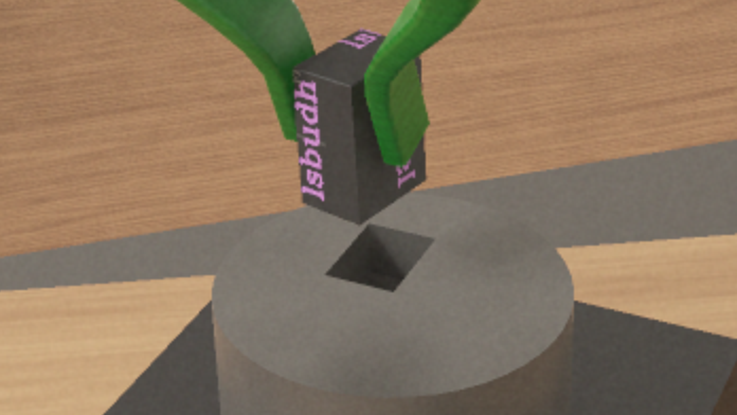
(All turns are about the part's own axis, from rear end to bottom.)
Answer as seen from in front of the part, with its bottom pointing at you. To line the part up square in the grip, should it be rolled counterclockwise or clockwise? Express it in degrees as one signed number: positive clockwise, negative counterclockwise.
11
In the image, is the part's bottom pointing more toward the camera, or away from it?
away
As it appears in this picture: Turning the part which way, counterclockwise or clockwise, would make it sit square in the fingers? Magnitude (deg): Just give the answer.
11° counterclockwise
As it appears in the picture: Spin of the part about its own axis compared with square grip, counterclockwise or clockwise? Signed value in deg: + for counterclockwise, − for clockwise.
-11
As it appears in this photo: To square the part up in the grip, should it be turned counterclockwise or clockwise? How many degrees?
11° counterclockwise
